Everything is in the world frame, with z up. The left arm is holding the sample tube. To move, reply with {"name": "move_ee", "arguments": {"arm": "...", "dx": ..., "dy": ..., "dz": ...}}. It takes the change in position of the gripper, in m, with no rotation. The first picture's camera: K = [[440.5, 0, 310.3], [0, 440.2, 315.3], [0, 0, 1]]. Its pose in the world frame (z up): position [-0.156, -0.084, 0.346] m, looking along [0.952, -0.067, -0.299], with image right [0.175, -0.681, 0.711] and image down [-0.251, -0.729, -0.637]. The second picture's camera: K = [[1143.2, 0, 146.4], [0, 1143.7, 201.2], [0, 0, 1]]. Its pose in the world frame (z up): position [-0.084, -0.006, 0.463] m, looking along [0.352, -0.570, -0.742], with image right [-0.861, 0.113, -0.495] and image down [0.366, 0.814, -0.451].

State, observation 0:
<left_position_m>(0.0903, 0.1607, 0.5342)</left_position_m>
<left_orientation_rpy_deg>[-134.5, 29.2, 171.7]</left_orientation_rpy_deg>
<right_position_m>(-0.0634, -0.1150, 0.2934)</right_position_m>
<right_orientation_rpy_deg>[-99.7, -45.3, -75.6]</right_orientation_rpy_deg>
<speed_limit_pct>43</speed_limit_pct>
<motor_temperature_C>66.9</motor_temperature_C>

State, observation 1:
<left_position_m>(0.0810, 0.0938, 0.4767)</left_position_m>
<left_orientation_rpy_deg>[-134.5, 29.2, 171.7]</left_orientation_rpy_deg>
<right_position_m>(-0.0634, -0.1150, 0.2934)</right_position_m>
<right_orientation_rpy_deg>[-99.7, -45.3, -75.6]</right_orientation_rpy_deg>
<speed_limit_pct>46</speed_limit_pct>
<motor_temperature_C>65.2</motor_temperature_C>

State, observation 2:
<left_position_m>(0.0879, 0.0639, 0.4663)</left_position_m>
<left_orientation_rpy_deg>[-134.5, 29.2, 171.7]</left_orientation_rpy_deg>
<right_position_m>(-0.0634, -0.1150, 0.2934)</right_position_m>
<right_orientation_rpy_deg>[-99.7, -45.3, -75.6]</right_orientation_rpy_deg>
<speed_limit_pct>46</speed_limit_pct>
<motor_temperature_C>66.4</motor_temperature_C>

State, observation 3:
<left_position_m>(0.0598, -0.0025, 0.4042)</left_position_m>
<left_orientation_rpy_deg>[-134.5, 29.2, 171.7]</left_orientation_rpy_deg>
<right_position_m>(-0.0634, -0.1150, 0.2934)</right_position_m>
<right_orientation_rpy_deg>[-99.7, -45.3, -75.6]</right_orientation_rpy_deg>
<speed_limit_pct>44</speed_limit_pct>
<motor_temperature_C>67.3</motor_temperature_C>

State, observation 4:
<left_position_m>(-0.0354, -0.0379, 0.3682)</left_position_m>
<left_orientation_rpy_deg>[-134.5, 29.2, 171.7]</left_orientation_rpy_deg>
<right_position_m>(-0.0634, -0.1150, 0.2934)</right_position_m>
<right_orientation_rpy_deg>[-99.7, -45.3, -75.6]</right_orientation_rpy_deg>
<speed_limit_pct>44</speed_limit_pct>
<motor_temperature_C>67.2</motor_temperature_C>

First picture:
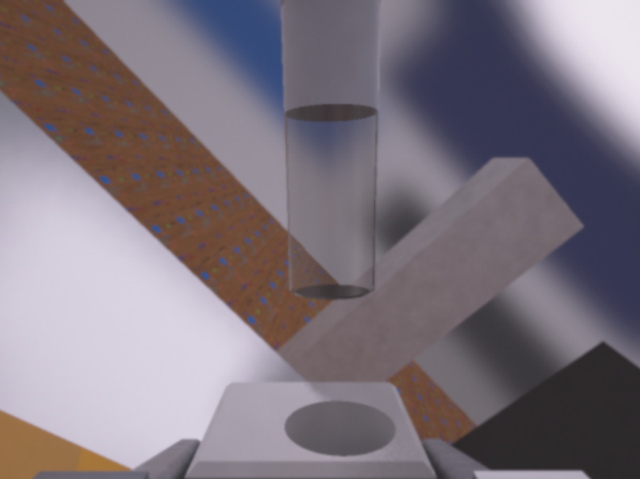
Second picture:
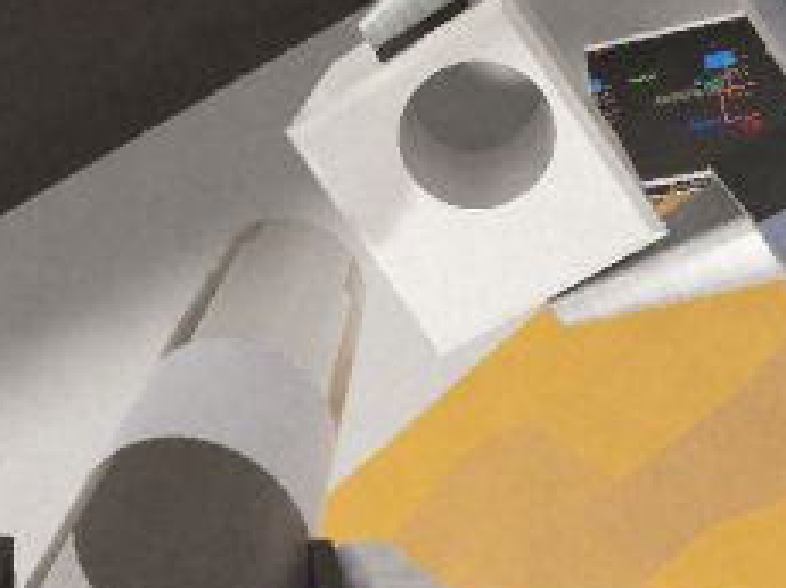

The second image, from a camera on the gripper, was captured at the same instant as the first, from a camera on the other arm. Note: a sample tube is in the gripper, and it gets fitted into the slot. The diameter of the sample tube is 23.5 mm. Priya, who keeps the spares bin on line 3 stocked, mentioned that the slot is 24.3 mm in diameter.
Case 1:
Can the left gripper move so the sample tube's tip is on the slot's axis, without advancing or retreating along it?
{"name": "move_ee", "arguments": {"arm": "left", "dx": -0.0322, "dy": -0.0043, "dz": 0.0045}}

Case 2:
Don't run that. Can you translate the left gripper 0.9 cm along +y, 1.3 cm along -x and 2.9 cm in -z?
{"name": "move_ee", "arguments": {"arm": "left", "dx": -0.0130, "dy": 0.0090, "dz": -0.0290}}

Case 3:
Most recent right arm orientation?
[-99.7, -45.3, -75.6]
